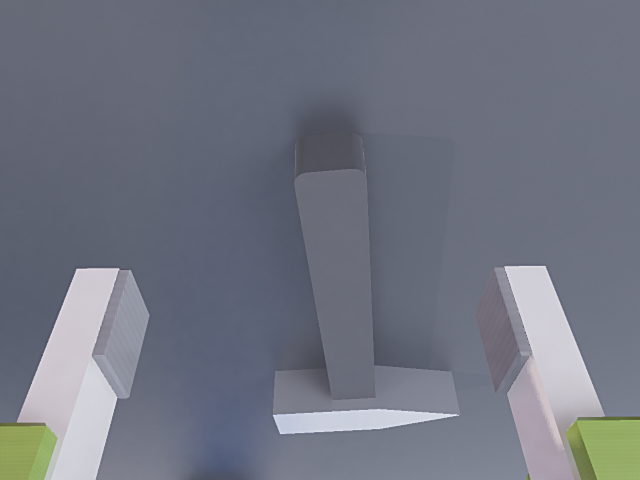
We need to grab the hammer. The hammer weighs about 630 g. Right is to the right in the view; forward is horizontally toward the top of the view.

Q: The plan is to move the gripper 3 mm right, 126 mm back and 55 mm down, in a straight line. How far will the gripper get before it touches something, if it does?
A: All the way

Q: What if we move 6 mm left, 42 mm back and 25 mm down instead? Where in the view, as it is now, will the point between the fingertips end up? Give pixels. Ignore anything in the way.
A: (295, 308)

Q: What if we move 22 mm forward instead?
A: (311, 216)

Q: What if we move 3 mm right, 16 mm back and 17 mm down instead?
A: (326, 274)
